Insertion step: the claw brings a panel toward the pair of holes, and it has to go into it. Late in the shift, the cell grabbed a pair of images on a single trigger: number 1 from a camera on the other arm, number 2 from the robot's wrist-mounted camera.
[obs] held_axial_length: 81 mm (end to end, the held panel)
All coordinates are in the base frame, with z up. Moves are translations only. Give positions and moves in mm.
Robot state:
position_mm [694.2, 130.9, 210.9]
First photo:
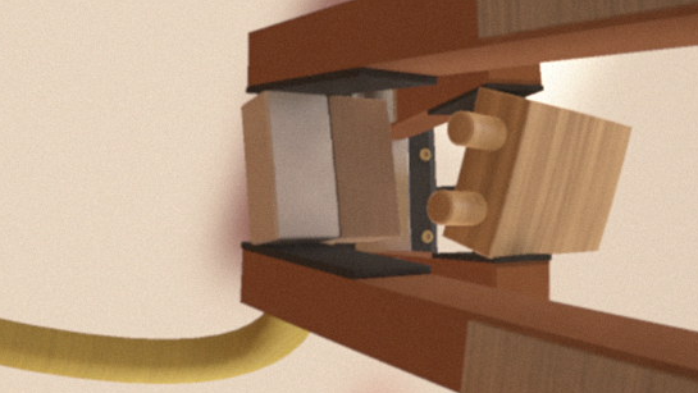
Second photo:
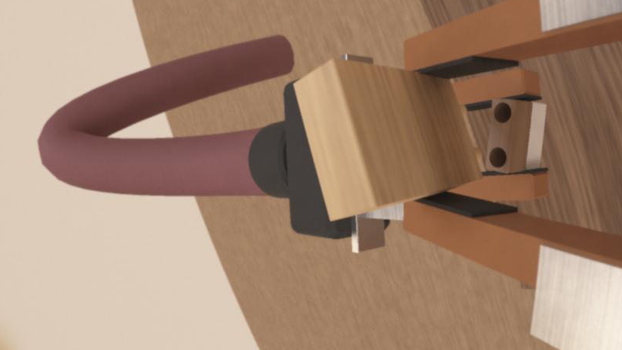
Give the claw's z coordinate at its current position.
210.9 mm
